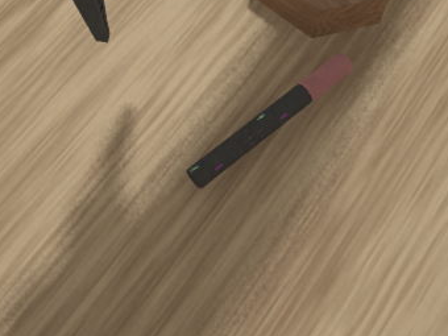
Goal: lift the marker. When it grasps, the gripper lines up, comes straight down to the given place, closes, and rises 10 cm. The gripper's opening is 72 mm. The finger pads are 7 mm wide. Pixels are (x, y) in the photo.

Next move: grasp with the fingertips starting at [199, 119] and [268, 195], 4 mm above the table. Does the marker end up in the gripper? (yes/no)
yes
